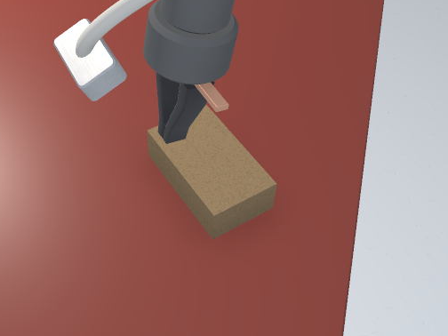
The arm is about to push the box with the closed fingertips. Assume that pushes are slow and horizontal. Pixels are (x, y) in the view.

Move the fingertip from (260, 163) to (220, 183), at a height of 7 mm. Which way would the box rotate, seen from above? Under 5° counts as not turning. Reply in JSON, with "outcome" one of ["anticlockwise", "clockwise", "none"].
{"outcome": "clockwise"}

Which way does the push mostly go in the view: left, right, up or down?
left
